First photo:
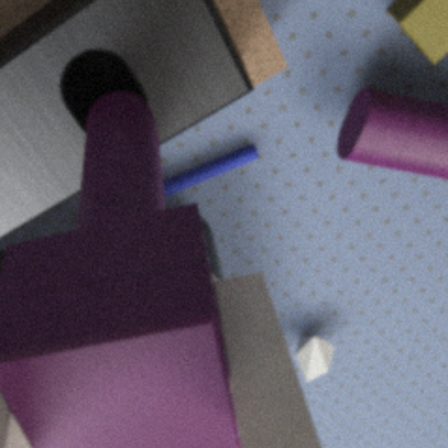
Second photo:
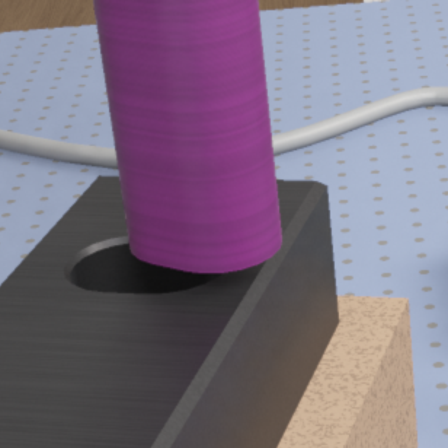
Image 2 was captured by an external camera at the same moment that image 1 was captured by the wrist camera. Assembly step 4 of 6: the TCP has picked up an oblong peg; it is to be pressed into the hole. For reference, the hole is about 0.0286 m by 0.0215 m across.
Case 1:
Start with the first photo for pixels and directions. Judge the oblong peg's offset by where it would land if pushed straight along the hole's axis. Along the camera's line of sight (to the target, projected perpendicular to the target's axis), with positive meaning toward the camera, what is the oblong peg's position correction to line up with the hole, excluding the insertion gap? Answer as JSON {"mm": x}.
{"mm": 9.7}
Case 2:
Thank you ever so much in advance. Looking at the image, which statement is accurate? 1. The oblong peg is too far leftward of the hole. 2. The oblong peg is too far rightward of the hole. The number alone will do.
2
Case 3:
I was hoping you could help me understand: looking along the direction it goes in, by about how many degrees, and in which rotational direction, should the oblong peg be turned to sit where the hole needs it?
18° counterclockwise
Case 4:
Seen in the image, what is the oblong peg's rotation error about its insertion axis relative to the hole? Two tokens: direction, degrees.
clockwise 18
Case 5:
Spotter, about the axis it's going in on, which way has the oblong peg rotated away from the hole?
Clockwise
